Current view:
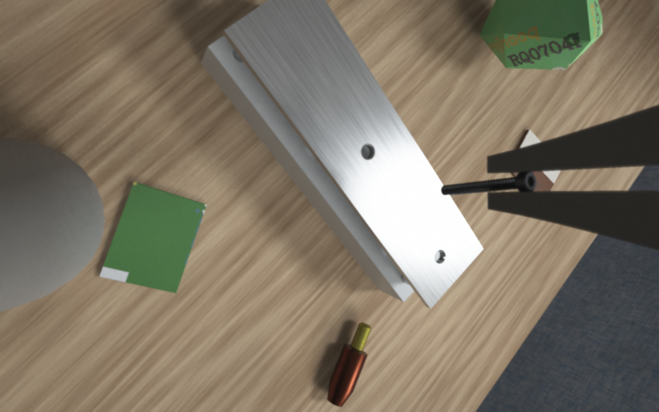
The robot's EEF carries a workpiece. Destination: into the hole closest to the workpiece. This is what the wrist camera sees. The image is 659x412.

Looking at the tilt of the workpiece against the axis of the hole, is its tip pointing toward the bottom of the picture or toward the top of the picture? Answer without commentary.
Down
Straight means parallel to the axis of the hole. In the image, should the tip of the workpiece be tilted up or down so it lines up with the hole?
up
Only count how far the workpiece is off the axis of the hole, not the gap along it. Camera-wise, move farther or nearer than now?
Nearer
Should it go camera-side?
Yes.
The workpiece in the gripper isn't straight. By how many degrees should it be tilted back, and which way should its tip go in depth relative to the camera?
7.2°, tip away from the camera
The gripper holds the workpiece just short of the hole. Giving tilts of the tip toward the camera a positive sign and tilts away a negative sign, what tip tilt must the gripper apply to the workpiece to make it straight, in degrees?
-7.2°
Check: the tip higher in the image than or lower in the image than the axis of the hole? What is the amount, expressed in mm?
12.1 mm lower
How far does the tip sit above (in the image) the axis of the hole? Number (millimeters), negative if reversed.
-12.1
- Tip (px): (443, 190)
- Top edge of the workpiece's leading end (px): (443, 185)
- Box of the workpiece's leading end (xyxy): [440, 185, 447, 195]
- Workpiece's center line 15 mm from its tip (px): (491, 185)
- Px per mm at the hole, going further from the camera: 2.7
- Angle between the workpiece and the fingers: 5.7°
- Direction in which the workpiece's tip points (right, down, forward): [-0.52, 0.05, 0.85]
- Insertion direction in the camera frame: [-0.41, -0.06, 0.91]
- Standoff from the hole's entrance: 25.1 mm
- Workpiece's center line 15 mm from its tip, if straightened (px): (486, 192)
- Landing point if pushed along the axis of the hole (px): (392, 188)
